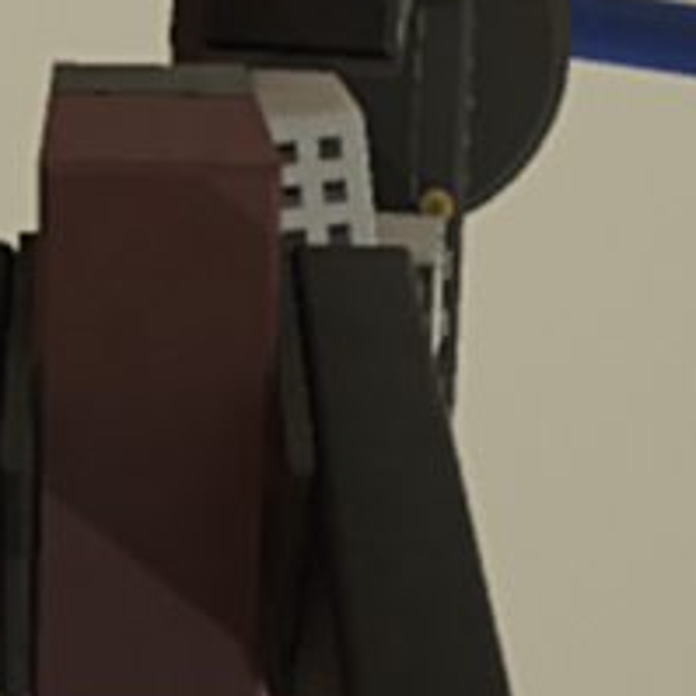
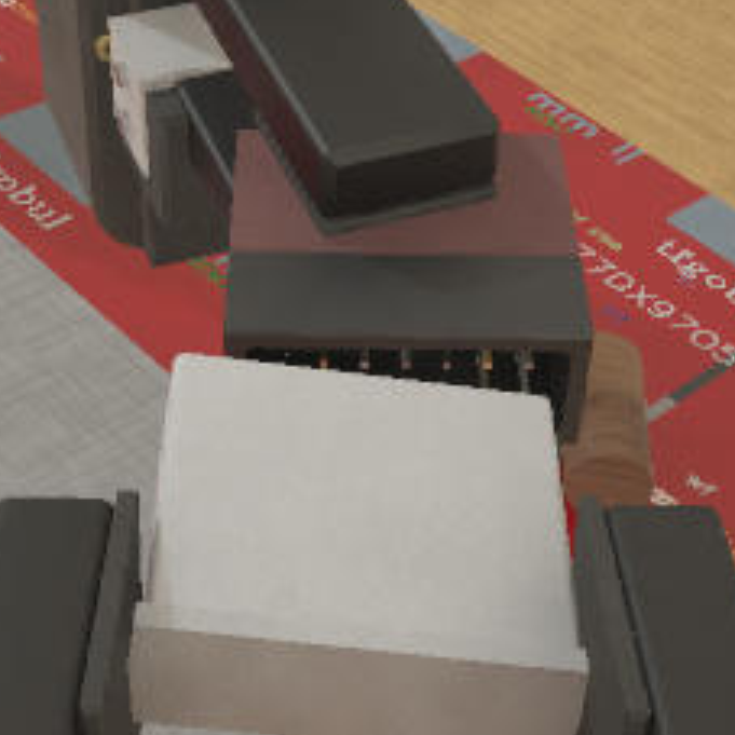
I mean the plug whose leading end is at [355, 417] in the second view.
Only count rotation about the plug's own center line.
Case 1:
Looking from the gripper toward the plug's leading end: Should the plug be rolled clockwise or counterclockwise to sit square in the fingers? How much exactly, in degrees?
counterclockwise, 8°

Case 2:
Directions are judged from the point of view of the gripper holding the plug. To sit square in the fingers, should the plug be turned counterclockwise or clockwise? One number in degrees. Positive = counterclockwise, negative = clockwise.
8
